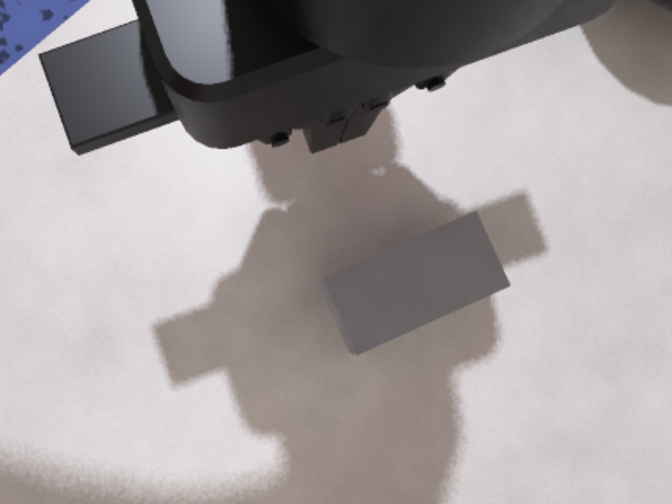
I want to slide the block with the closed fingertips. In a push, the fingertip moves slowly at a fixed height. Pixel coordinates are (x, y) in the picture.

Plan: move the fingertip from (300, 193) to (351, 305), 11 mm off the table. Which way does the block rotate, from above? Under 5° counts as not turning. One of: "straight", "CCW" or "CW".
CCW
